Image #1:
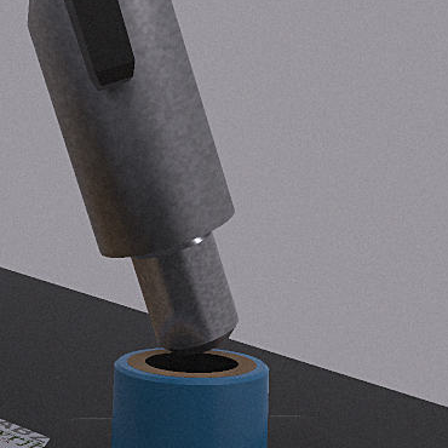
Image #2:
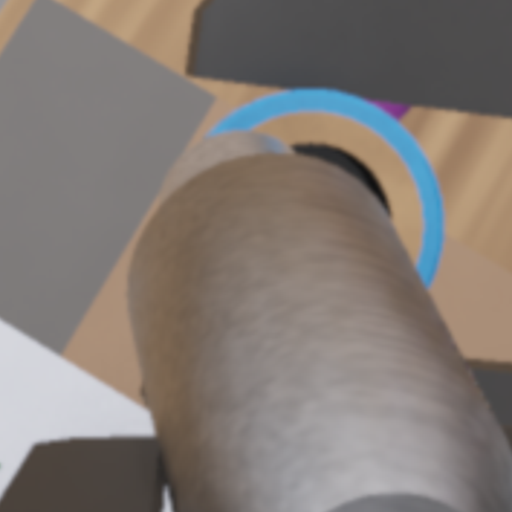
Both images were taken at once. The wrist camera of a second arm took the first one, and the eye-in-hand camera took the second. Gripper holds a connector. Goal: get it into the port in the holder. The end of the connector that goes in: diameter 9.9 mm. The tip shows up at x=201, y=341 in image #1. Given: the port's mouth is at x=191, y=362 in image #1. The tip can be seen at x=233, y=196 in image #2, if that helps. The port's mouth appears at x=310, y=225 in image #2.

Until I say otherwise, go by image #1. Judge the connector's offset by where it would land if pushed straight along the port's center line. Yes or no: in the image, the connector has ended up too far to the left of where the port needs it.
No
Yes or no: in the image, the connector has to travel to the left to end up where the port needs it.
Yes
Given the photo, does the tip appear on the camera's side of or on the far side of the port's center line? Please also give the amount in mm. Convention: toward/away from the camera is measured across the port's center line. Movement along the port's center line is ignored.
Far side, 5 mm
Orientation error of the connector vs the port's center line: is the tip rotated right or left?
Right
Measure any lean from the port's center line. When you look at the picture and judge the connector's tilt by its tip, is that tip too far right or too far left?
The tip is too far right.
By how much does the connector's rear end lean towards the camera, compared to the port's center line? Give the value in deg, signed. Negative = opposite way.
10
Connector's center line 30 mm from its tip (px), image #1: x=126, y=98
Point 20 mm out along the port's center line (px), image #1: x=197, y=183
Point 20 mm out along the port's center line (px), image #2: x=330, y=240
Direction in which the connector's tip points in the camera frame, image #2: [-0.17, -0.19, 0.97]
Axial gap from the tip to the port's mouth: 1 mm
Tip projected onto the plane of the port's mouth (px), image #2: x=233, y=195
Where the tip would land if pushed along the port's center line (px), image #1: x=201, y=353
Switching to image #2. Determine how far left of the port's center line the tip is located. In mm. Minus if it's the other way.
5
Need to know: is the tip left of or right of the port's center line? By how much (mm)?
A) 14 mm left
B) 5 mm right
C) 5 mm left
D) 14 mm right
C
